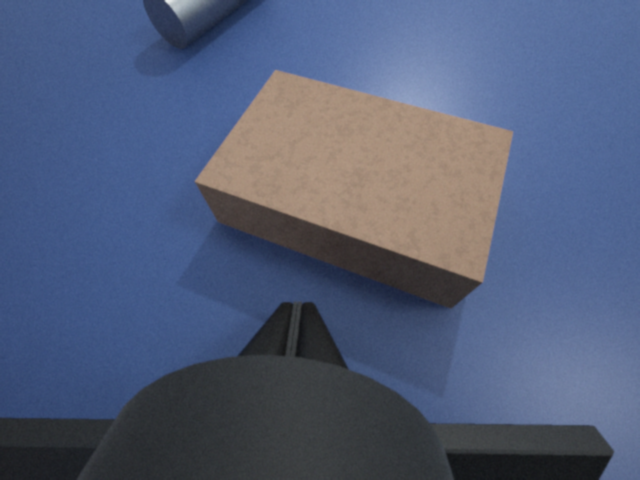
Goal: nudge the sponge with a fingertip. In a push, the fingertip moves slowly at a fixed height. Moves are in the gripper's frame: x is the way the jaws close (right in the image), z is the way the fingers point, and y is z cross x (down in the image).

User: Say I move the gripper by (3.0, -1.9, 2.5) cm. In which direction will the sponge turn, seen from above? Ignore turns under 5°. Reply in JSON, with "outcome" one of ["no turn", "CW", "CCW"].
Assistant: {"outcome": "CCW"}
